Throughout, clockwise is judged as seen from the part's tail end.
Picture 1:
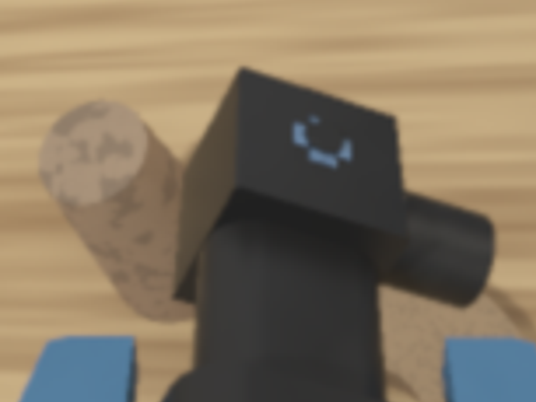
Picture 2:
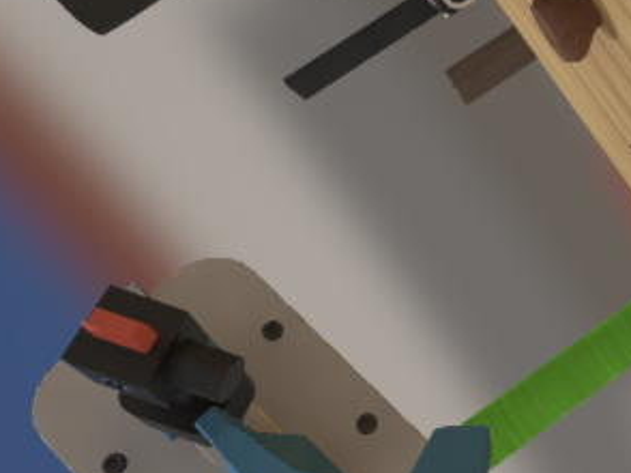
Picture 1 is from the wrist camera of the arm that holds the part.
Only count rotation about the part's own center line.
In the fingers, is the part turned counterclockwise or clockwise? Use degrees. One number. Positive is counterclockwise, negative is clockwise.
-23
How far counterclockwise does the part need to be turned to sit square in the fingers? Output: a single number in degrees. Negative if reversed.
23
